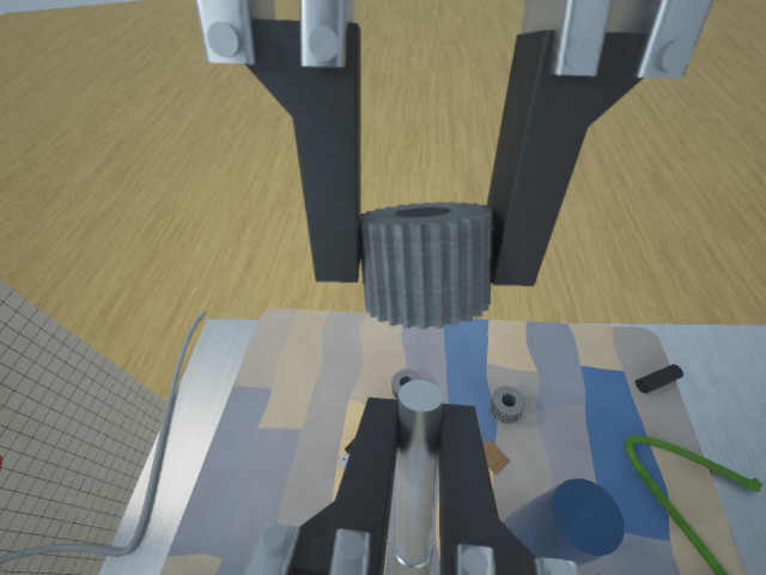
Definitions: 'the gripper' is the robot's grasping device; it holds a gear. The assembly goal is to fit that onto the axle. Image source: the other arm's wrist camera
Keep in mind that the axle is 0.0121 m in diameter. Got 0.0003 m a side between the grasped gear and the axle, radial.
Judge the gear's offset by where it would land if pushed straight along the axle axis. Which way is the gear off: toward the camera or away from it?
Away from the camera, 1.5 mm.
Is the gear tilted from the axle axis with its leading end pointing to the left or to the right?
right
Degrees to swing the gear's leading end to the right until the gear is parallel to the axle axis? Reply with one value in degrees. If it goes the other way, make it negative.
-5
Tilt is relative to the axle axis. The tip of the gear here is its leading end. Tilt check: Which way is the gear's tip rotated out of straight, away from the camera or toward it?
The tip is rotated 7° toward the camera.
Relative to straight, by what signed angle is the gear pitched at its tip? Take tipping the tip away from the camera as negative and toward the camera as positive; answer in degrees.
+7°
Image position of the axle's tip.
(420,394)
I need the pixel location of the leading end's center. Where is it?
(426,301)
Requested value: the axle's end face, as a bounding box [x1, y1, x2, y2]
[398, 379, 443, 411]
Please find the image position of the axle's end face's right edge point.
(443,396)
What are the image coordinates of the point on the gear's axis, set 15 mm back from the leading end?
(424,240)
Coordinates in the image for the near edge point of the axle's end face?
(420,411)
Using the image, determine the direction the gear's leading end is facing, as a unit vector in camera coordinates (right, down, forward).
[0.08, 0.94, 0.34]
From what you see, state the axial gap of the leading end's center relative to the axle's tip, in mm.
28.1
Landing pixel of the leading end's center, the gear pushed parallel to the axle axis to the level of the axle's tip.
(421,391)
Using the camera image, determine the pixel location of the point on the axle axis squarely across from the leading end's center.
(425,304)
